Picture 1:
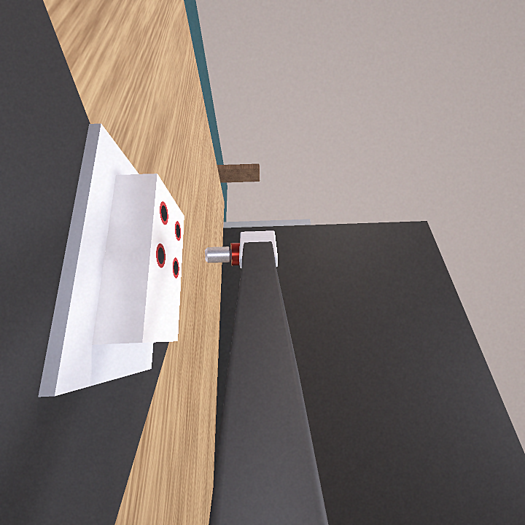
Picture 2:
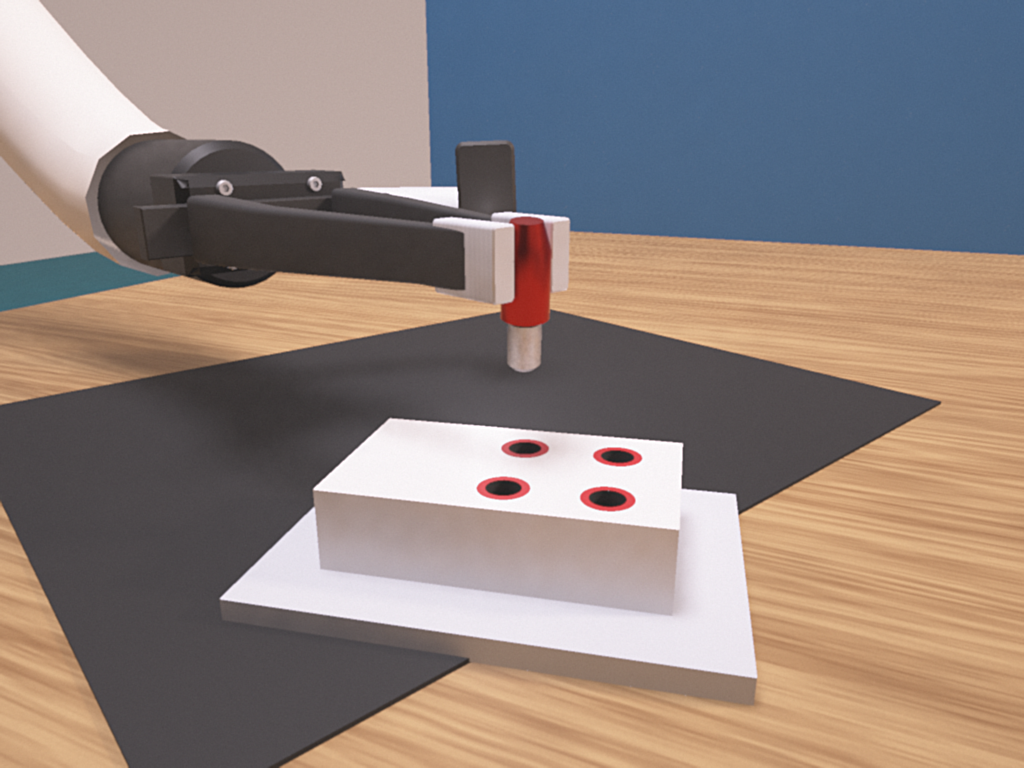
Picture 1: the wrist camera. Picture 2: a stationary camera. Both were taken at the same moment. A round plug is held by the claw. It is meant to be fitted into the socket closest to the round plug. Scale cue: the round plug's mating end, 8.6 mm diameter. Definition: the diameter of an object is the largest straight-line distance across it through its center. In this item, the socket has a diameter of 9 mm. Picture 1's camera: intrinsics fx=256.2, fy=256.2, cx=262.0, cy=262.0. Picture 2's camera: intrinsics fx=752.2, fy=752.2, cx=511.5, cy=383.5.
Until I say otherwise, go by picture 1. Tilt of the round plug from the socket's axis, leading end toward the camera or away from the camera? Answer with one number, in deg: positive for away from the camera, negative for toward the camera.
-9

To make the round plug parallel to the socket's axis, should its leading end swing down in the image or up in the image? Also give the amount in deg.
0 deg

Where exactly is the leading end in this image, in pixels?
(205, 255)

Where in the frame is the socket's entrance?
(160, 255)

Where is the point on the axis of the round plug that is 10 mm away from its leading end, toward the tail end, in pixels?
(224, 254)

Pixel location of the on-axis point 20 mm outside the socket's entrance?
(198, 254)

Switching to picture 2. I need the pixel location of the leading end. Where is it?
(523, 366)

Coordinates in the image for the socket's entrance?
(525, 448)

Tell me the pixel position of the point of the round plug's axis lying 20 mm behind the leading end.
(525, 294)

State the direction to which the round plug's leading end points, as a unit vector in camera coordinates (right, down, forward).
[-0.01, 0.89, 0.45]

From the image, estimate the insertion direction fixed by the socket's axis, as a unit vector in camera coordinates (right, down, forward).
[0.00, 0.95, 0.31]

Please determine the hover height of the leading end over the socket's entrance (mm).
23.5

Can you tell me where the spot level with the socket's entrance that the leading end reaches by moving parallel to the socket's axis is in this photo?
(523, 449)

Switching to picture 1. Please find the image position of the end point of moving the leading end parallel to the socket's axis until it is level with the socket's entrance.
(161, 256)
